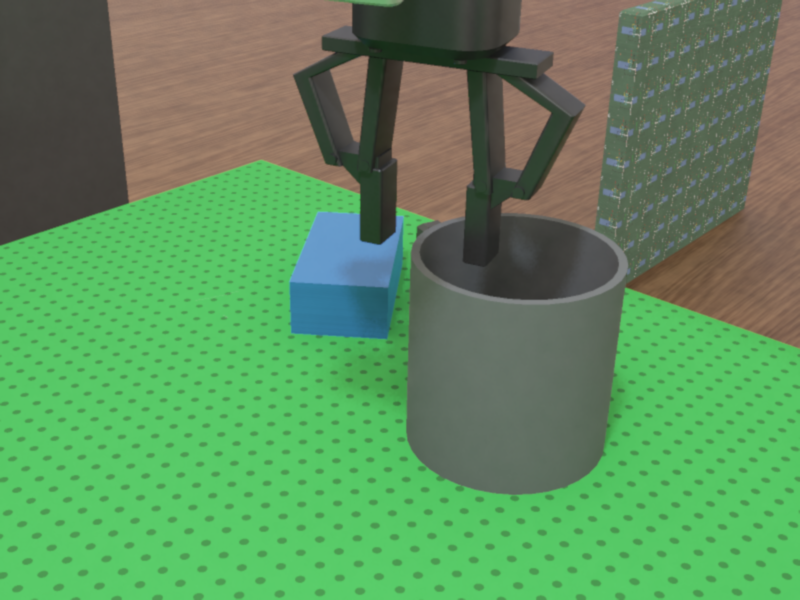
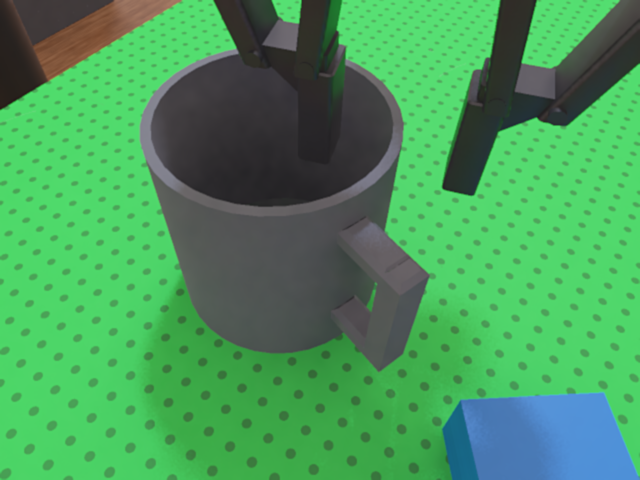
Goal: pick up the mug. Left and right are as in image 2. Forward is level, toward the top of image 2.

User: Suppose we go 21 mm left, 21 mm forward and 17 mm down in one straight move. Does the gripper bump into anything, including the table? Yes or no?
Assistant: Yes
